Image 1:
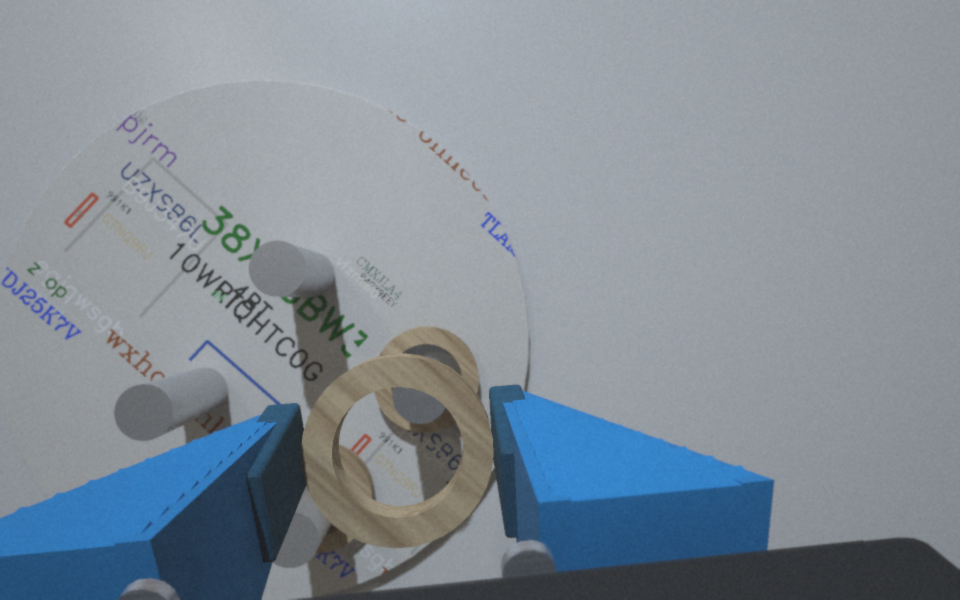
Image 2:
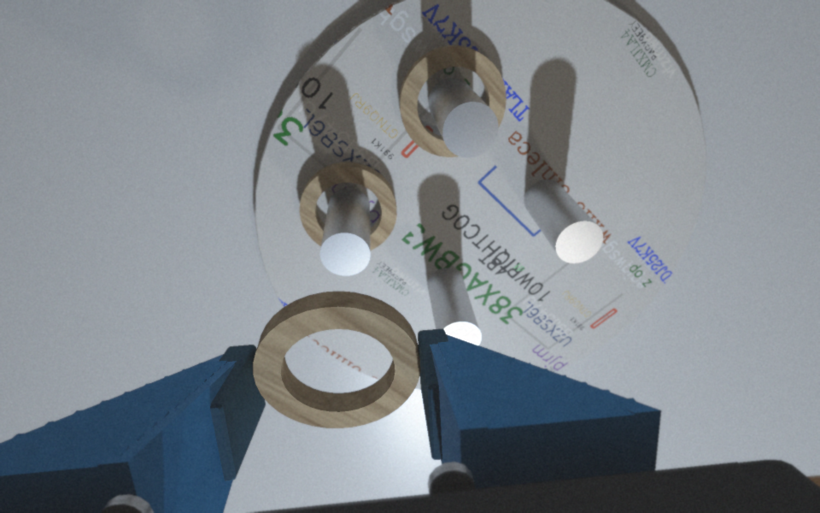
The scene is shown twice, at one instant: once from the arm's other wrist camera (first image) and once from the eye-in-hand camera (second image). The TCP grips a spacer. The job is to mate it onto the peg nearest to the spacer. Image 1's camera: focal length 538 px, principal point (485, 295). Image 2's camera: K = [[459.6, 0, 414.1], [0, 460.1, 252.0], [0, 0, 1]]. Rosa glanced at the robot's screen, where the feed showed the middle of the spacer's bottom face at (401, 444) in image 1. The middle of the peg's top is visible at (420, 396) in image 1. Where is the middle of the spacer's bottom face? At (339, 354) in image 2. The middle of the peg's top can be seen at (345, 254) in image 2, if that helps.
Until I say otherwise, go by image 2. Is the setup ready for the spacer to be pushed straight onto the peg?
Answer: Yes. It's lined up and straight, so slide it straight on.
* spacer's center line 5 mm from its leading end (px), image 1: (398, 451)
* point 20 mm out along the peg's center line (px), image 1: (414, 411)
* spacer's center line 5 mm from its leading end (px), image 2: (338, 371)
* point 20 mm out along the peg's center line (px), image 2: (341, 293)
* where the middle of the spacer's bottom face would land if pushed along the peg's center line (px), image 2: (347, 252)
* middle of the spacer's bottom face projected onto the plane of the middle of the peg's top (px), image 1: (417, 399)
